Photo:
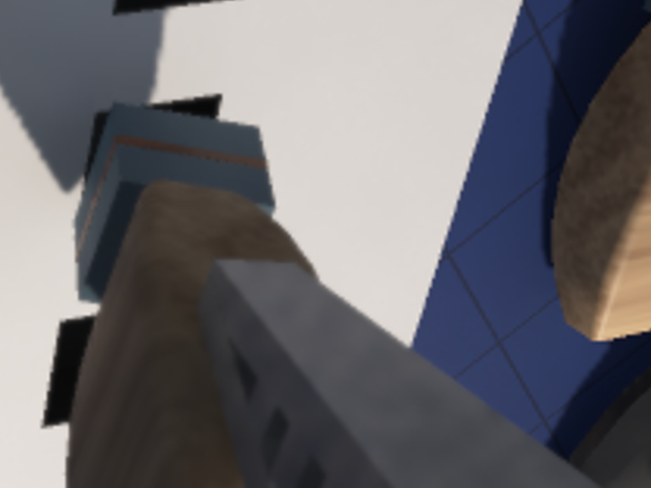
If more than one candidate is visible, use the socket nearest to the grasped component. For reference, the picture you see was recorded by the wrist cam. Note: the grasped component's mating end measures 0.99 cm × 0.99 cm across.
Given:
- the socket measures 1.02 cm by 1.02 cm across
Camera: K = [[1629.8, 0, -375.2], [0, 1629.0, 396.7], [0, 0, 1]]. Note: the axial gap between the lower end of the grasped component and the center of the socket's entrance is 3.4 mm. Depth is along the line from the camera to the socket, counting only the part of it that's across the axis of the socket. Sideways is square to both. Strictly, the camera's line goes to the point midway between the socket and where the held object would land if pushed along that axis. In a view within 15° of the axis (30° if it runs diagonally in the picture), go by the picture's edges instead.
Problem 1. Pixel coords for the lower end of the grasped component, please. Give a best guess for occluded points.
(163, 170)

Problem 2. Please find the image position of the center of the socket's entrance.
(147, 167)

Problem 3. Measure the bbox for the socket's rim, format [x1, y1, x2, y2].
[73, 93, 223, 239]

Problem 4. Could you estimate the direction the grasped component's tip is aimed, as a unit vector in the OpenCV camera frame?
[0.18, -0.65, 0.74]

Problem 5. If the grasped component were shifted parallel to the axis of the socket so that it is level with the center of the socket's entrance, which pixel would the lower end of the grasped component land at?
(137, 149)

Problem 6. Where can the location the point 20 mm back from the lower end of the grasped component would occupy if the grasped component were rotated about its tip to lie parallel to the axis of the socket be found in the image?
(342, 316)

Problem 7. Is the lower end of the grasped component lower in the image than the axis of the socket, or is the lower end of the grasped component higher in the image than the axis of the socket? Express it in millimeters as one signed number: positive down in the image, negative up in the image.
-0.5

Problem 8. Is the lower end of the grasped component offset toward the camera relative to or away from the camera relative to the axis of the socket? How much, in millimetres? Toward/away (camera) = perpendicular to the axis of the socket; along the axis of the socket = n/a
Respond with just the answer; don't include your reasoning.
1.9 mm toward

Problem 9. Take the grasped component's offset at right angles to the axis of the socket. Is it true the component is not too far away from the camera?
Yes

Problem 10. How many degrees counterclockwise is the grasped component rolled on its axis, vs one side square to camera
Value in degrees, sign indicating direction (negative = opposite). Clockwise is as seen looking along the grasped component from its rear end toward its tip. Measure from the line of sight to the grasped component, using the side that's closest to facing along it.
-23

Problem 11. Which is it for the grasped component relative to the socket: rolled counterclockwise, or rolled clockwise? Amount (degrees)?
5° clockwise

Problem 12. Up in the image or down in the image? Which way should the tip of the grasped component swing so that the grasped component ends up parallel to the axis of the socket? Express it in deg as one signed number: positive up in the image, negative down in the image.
-21

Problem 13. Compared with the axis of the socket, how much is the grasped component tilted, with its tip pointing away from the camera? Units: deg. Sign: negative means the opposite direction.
+18

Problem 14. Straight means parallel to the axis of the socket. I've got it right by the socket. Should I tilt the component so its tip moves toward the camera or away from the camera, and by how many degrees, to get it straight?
Tip toward the camera, 18°
